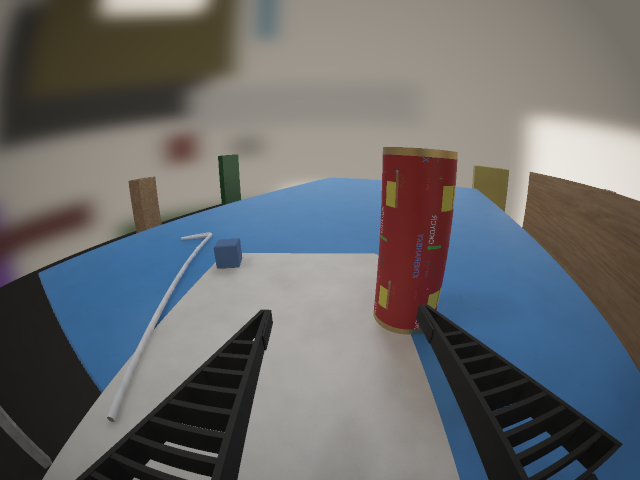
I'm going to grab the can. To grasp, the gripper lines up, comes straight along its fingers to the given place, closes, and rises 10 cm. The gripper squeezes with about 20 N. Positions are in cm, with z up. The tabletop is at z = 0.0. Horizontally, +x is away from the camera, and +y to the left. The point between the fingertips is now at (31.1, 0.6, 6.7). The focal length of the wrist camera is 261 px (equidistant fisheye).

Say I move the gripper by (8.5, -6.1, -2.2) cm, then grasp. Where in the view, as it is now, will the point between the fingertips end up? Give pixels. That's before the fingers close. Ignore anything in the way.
(414, 270)

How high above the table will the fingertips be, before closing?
4.5 cm

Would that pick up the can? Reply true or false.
true

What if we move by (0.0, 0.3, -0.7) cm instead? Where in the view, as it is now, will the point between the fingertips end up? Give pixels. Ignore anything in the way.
(339, 330)

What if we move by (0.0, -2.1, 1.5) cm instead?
(400, 282)
